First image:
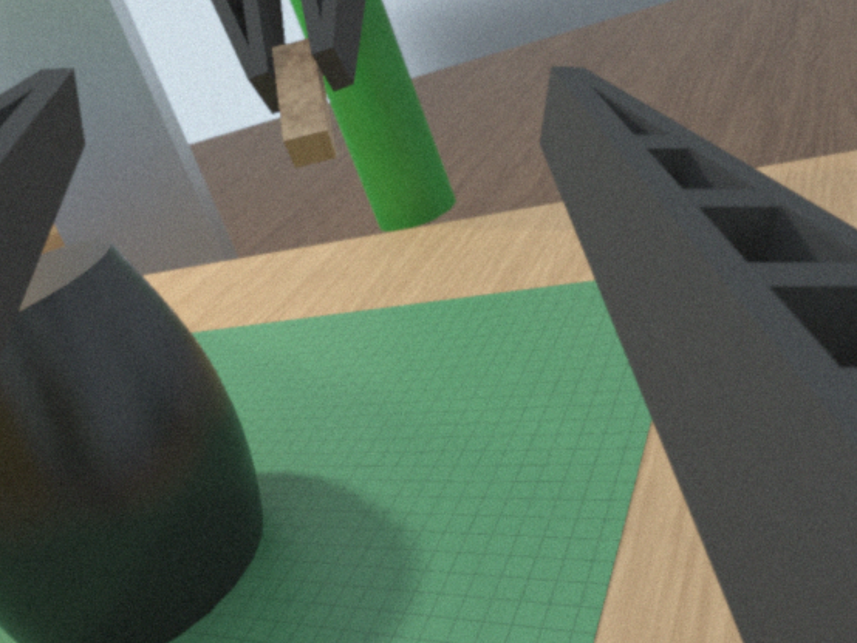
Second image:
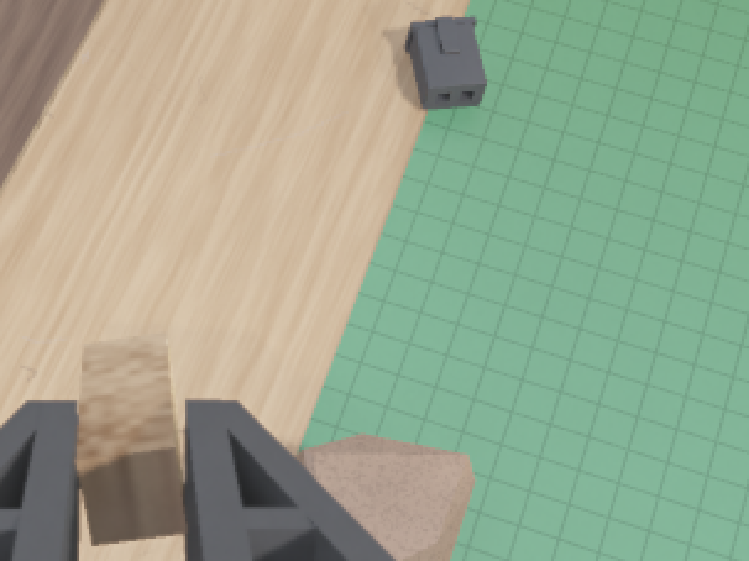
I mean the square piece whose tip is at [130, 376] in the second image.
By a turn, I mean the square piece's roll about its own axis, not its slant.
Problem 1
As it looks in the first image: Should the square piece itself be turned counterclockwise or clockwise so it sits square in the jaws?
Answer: Counterclockwise

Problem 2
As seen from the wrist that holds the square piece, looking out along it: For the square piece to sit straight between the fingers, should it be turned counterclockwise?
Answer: No

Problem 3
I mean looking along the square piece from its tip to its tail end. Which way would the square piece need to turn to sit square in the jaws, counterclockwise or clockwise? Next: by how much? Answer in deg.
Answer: 8.4° counterclockwise

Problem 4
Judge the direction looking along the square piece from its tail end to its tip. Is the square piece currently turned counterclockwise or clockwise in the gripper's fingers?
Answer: Counterclockwise

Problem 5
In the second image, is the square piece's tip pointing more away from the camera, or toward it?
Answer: Away
